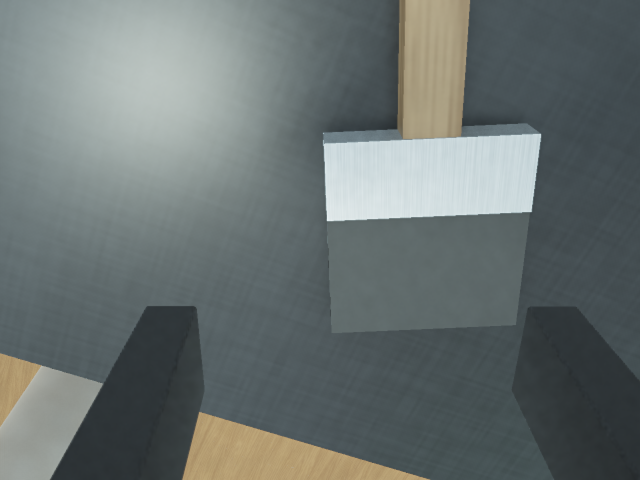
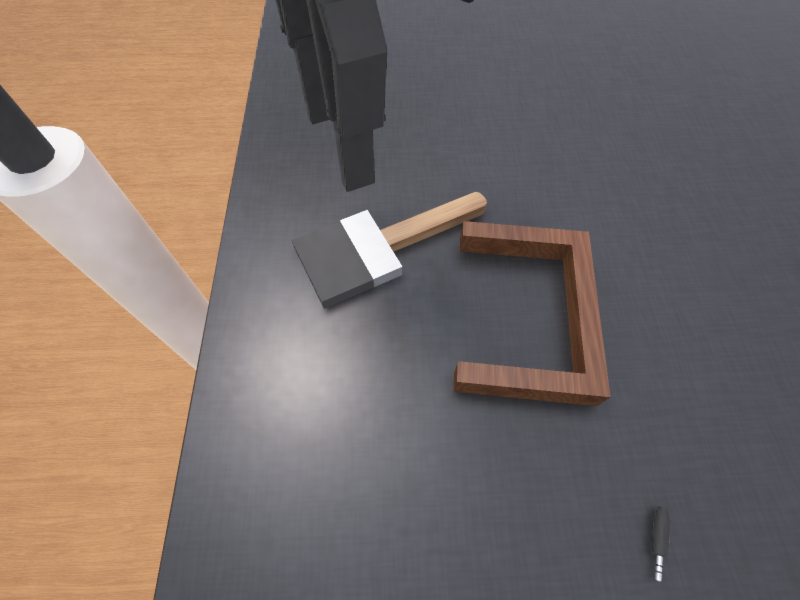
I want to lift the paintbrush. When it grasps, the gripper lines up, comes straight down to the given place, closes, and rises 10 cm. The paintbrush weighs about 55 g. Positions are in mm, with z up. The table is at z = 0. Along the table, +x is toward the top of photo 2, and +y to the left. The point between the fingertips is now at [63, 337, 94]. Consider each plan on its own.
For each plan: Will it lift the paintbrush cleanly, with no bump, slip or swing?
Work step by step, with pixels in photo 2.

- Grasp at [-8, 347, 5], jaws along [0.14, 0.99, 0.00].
Open fingertips: [296, 292] and [372, 301]
Their height above the table: 5 mm
Way in: clear.
The fingers overlap it by 7 mm from their tips.
They meet a corner or a slope.
That's too steep for friction to hold.
Answer: No

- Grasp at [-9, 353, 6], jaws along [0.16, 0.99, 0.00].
Open fingertips: [288, 291] and [364, 302]
Their height above the table: 6 mm
Way in: clear.
The fingers overlap it by 6 mm from their tips.
They meet a corner or a slope.
That's too steep for friction to hold.
Answer: No

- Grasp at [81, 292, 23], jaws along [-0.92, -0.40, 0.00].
Open fingertips: [389, 174] and [417, 224]
Their height above the table: 23 mm
Way in: clear.
Between the pads: nothing. They close 11 mm short of it.
Answer: No

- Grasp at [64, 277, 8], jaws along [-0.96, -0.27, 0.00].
Open fingertips: [409, 198] and [430, 252]
Their height above the table: 8 mm
Way in: clear.
The fingers overlap it by 4 mm from their tips.
Width at the pads: 22 mm
Once gripped, the pads press on it head-on.
Weight: about 55 g
Center of mass: [376, 245], 43 mm horizontally from the middle of where it's gripped
The pads can hold that.
Answer: Yes

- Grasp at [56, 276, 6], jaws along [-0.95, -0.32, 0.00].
Open fingertips: [409, 207] and [433, 261]
Their height above the table: 6 mm
Way in: clear.
The fingers overlap it by 6 mm from their tips.
Width at the pads: 18 mm
Once gripped, the pads press on it head-on.
Weight: about 55 g
Center of mass: [376, 245], 41 mm horizontally from the middle of where it's gripped
The pads can hold that.
Answer: Yes
